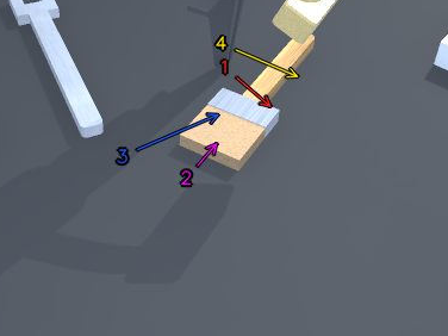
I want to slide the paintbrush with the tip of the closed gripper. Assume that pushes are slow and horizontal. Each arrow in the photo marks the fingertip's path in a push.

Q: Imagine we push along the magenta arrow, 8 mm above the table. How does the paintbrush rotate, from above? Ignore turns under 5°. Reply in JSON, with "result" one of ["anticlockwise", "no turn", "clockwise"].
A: {"result": "no turn"}
